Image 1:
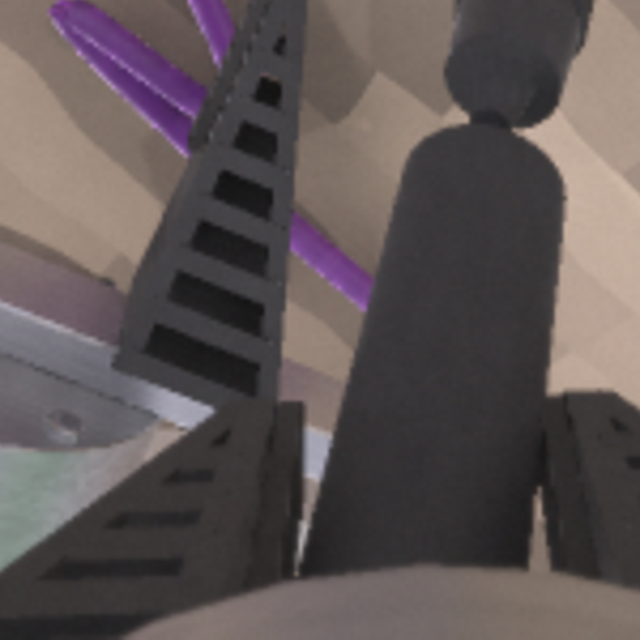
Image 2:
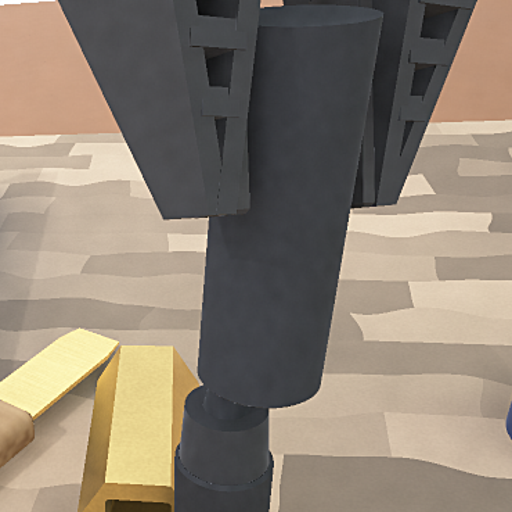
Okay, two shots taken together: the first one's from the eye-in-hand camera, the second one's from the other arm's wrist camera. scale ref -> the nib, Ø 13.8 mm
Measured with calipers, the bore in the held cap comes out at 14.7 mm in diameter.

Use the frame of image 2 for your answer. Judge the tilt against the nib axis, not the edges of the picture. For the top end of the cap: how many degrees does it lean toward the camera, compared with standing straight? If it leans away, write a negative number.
-3°
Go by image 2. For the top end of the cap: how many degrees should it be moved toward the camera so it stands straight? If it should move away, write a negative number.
+3°
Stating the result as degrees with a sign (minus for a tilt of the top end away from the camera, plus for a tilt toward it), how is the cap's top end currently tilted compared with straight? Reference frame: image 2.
-3°
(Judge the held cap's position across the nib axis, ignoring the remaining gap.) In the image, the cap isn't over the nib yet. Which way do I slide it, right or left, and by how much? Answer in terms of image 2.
Left, 4.1 mm
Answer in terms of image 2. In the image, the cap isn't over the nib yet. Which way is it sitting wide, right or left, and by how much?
Right, 4.1 mm
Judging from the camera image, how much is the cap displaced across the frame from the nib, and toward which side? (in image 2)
4.1 mm toward the right
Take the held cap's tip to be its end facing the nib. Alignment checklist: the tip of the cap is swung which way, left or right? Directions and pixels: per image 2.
left
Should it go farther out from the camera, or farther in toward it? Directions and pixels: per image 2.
Farther out from the camera, 4.2 mm.
